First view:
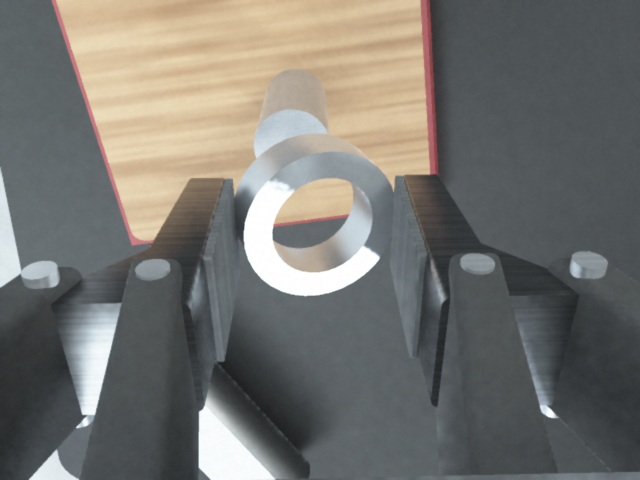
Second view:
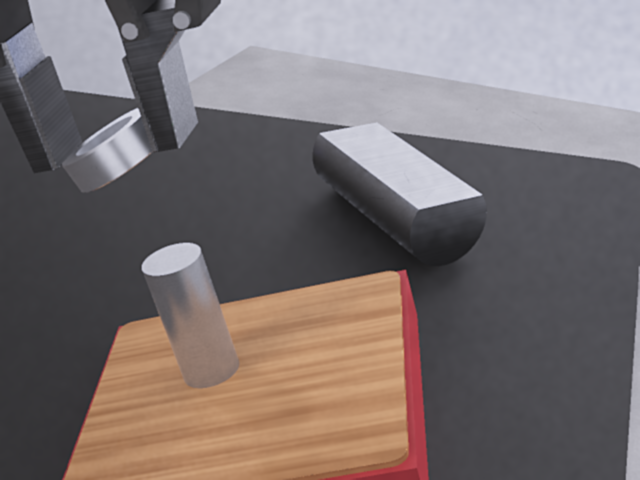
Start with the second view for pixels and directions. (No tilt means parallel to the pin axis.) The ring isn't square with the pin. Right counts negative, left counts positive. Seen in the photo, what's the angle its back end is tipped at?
15.5°

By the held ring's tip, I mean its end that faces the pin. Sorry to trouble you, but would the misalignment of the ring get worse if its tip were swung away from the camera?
No

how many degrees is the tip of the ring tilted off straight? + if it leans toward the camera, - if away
+9.9°

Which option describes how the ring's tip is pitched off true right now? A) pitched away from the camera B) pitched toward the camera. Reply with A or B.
B

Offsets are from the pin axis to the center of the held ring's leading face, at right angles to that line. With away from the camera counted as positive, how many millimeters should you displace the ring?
-1.8 mm

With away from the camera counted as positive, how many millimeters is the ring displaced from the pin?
1.8 mm

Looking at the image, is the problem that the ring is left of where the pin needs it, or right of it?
It's left of it.

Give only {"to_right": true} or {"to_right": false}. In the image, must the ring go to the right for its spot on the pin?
{"to_right": true}
